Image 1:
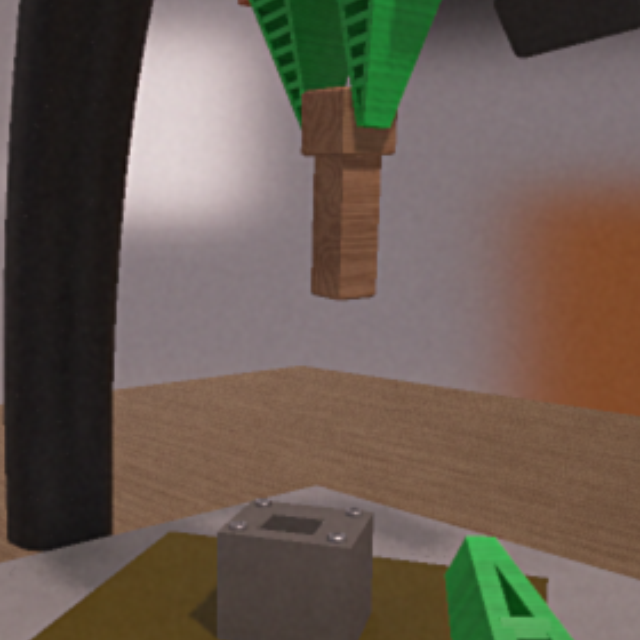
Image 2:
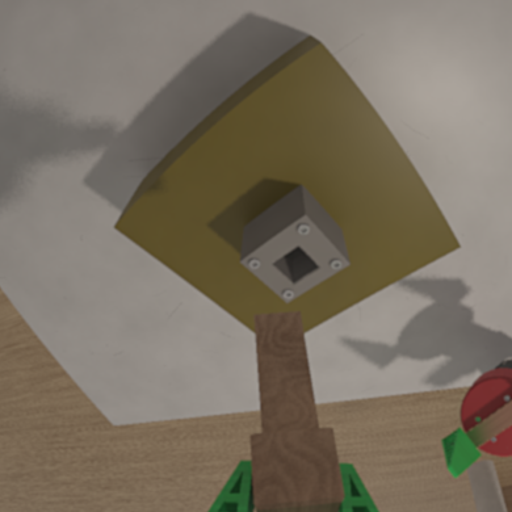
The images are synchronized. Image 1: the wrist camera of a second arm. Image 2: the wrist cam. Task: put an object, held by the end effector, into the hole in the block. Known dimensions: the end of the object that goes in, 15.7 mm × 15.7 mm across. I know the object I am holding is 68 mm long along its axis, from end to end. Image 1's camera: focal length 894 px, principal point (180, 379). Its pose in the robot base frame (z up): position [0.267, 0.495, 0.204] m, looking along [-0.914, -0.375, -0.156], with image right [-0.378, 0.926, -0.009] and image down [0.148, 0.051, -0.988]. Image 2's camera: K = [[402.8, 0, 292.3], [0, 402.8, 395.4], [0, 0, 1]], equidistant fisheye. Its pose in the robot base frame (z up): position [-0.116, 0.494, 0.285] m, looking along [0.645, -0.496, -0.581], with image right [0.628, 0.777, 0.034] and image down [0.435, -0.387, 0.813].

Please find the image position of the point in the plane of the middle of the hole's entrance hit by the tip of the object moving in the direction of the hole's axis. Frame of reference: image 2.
(276, 222)
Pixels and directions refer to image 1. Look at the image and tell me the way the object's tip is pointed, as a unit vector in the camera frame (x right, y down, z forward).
[0.01, 0.97, 0.24]
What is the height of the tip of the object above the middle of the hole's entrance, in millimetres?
73.6 mm
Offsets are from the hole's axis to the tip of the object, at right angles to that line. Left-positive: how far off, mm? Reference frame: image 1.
-15.8 mm
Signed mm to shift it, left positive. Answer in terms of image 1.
15.8 mm
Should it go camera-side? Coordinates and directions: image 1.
Yes.
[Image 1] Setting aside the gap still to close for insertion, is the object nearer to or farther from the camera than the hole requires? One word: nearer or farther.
farther
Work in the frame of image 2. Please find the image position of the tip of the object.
(277, 326)
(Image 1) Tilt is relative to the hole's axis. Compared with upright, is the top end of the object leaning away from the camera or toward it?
toward
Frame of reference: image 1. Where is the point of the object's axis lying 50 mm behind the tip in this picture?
(347, 146)
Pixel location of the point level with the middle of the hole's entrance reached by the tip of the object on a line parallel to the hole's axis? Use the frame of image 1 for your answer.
(338, 503)
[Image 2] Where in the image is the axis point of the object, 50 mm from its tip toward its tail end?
(292, 456)
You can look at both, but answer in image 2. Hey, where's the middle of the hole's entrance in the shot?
(295, 266)
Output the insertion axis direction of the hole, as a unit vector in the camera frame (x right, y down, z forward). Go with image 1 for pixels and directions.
[0.01, 0.99, 0.16]
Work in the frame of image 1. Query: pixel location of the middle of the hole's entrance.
(292, 523)
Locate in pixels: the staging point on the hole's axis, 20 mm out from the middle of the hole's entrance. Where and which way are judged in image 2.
(297, 289)
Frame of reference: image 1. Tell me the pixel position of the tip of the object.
(342, 296)
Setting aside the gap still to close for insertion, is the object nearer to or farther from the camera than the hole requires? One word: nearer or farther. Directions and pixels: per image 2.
nearer
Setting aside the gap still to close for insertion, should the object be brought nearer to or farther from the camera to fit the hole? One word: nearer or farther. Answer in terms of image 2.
farther
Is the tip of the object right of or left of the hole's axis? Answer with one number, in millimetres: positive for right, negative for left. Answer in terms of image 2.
-8.9
